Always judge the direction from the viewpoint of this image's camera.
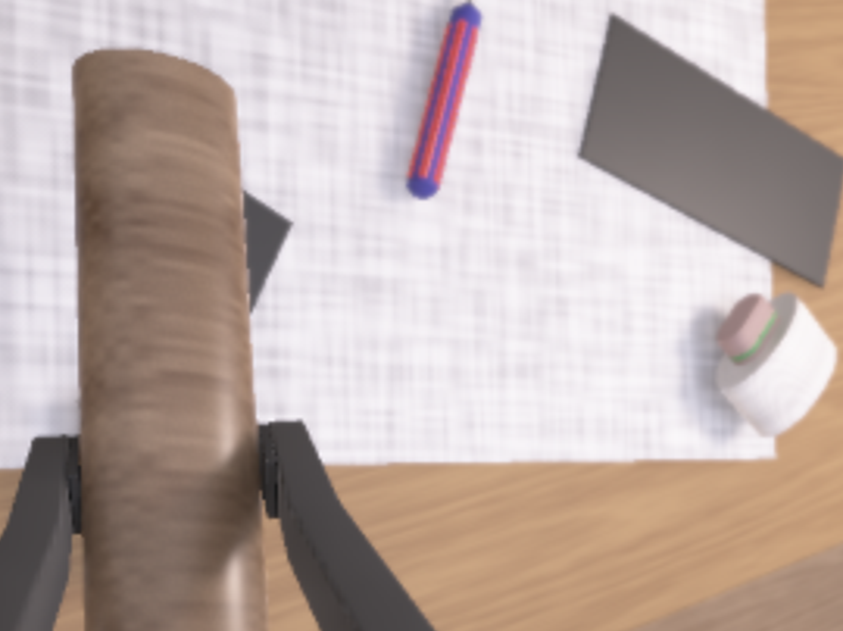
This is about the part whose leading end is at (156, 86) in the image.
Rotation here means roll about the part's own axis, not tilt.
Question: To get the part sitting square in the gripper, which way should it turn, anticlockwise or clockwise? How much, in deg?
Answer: 30° anticlockwise
